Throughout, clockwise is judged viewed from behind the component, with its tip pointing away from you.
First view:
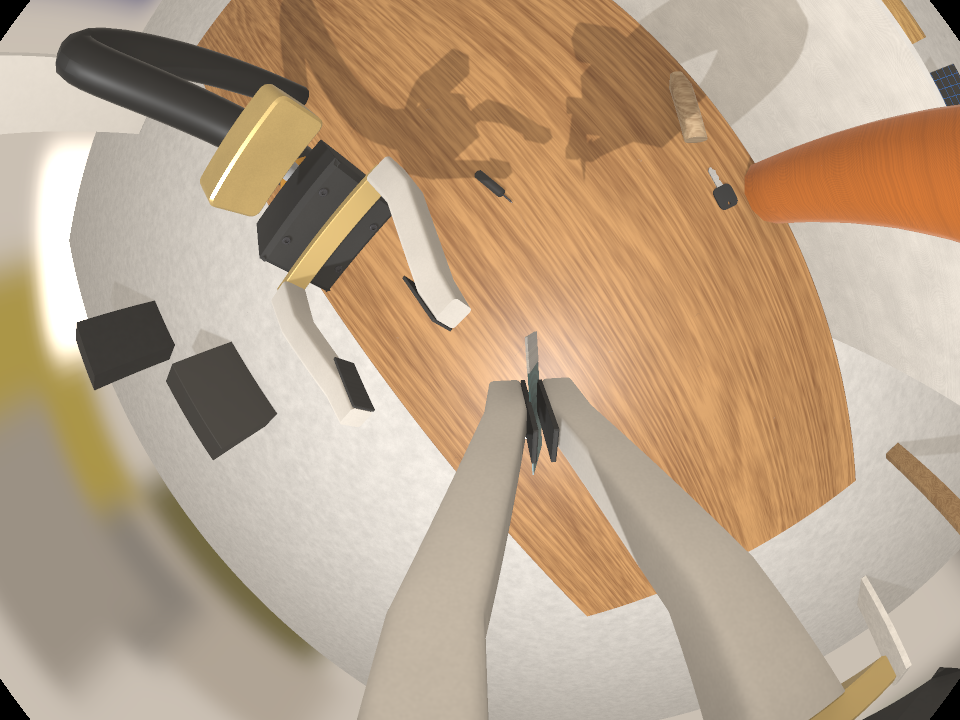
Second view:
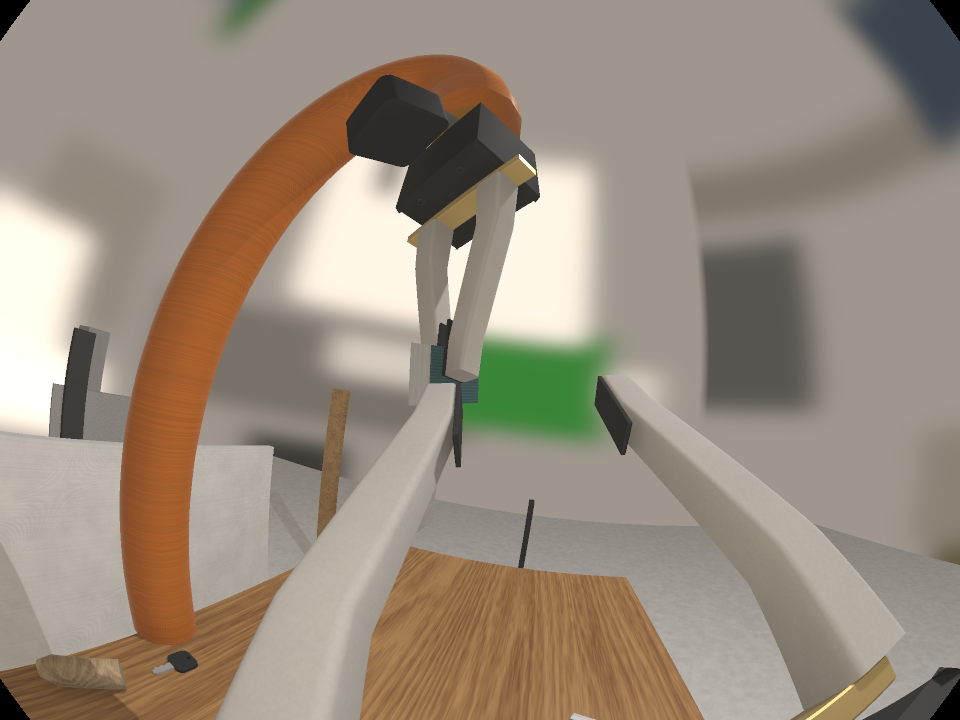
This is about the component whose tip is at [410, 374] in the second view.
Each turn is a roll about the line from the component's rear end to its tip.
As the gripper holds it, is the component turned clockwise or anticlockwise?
anticlockwise
